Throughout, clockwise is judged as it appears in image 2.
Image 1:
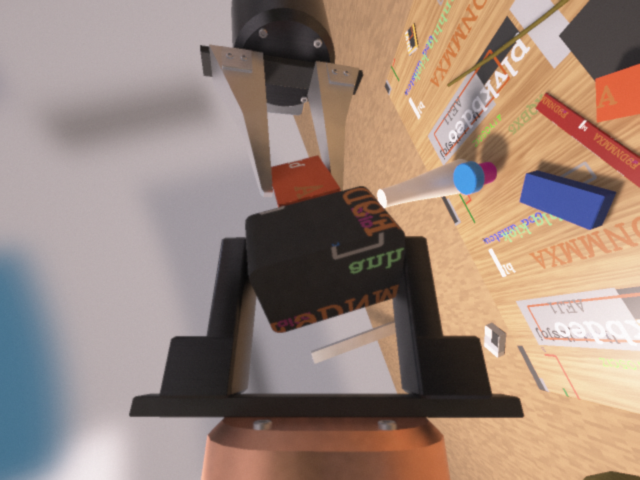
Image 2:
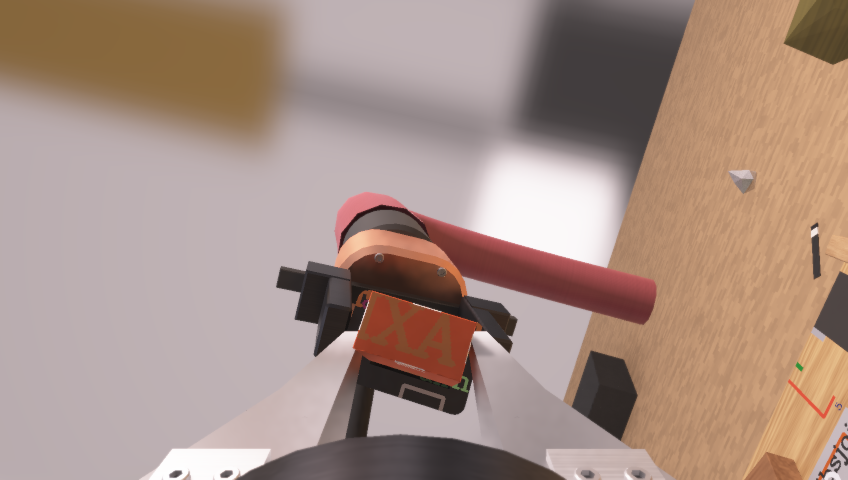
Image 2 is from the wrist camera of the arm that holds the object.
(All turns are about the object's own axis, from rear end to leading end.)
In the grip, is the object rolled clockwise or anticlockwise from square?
clockwise
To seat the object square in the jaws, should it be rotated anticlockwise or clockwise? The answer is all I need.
anticlockwise
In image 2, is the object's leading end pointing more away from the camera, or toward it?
away
